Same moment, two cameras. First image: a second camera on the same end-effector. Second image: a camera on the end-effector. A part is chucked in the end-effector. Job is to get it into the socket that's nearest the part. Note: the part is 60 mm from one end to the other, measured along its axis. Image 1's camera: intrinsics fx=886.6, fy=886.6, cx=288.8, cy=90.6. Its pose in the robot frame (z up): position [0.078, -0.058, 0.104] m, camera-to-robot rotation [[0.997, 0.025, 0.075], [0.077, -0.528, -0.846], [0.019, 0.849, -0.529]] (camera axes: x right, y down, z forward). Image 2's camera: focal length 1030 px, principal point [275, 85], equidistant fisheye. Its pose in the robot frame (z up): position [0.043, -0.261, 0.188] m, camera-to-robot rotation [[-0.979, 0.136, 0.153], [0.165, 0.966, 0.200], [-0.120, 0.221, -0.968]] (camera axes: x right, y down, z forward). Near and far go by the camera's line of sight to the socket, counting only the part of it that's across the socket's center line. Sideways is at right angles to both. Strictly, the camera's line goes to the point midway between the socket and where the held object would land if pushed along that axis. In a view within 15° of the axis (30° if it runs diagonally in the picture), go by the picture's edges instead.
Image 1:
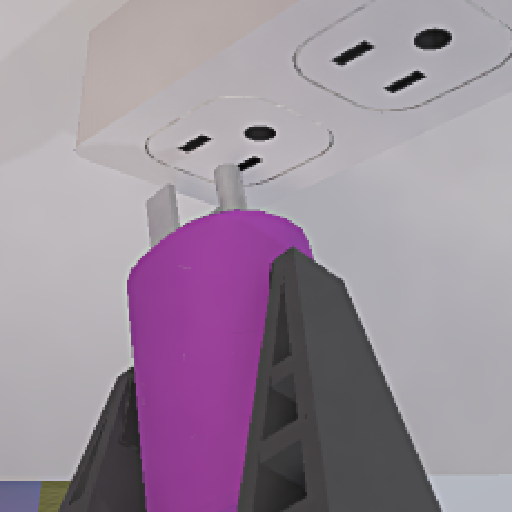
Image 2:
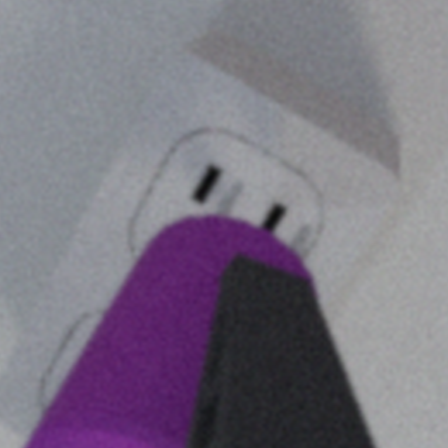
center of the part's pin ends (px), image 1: [204, 187]
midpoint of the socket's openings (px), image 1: [238, 144]
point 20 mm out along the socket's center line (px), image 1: [237, 245]
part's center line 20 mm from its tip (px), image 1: [221, 281]
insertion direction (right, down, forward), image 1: [-0.02, -0.85, 0.53]
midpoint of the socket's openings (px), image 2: [224, 227]
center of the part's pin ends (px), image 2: [250, 236]
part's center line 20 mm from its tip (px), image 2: [215, 312]
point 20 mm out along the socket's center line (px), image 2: [202, 272]
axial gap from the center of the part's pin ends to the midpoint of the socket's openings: 8.5 mm
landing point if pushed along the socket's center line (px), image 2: [258, 218]
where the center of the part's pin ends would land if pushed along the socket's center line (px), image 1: [206, 146]
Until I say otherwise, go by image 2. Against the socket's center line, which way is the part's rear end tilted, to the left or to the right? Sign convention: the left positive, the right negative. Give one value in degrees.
2
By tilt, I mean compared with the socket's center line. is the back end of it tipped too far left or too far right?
left
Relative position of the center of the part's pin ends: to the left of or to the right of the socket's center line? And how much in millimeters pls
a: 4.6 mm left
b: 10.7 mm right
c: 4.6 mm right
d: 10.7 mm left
c
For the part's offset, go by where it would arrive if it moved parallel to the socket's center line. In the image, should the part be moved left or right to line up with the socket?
Left
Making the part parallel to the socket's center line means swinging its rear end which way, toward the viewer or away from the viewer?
toward
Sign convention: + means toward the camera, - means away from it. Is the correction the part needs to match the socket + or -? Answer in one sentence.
The correction is -.
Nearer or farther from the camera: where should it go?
farther
